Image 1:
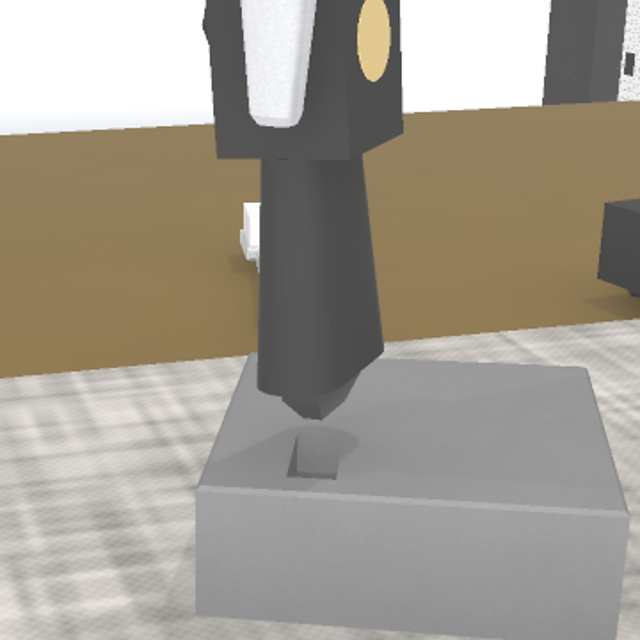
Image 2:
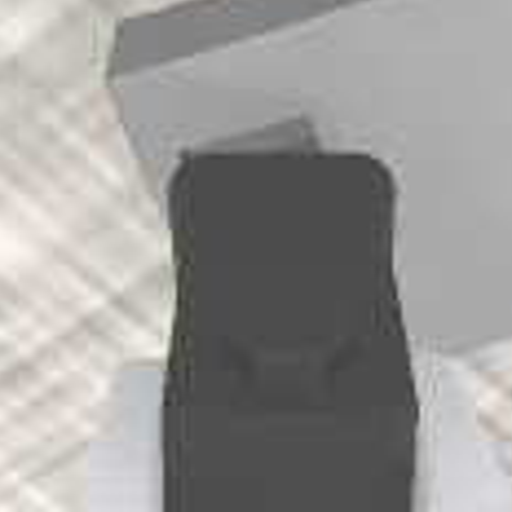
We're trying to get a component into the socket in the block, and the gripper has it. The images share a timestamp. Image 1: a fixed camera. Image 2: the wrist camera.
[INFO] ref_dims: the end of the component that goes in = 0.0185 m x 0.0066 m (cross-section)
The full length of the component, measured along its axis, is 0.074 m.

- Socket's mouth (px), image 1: (316, 454)
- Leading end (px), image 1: (324, 409)
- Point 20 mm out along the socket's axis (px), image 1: (319, 342)
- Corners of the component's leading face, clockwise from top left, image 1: (303, 418), (326, 399), (344, 401), (322, 420)
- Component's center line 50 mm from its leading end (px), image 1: (309, 111)
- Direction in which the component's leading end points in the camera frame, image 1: [0.09, 0.93, 0.35]
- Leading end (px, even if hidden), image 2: (281, 174)
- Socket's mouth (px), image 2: (251, 155)
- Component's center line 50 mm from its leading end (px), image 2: (285, 366)
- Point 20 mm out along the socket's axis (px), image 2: (252, 225)
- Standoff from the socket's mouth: 0.67 cm
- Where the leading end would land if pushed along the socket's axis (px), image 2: (280, 152)
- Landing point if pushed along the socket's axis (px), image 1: (323, 446)
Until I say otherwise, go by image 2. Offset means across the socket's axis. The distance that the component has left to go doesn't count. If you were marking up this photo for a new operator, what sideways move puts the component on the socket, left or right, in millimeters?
Left, 4.2 mm
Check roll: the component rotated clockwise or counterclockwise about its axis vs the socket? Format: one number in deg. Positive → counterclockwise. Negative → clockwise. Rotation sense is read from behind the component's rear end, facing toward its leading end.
-19
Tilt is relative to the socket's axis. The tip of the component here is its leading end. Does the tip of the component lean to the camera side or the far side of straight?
It leans to the far side, by 4°.
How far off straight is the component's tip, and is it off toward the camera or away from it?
4°, away from the camera
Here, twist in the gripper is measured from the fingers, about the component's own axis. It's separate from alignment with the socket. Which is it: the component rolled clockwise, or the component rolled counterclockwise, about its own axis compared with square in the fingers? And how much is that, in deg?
0 degrees
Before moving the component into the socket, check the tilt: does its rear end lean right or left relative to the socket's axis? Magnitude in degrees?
Left, 1 degree
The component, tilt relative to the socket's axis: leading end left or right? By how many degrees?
Right, 1 degree
